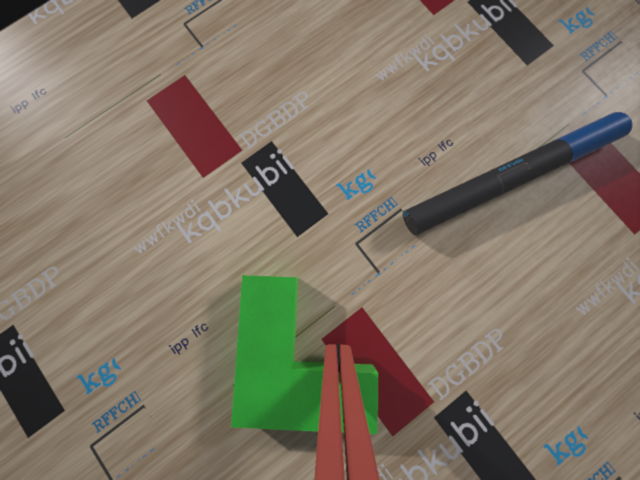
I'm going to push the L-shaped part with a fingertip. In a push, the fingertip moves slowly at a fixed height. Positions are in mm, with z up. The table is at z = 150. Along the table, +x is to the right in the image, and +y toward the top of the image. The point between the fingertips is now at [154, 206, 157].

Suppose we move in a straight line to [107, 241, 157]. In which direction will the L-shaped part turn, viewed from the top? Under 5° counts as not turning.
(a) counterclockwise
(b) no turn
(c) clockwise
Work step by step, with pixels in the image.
The push goes from [337, 348] to [254, 286].
In the image, it goes mostly left.
The center of mass is at [291, 364].
The push's line passes above the center of mass.
Pushing left, above the center of mass, turns it counterclockwise.
Answer: a
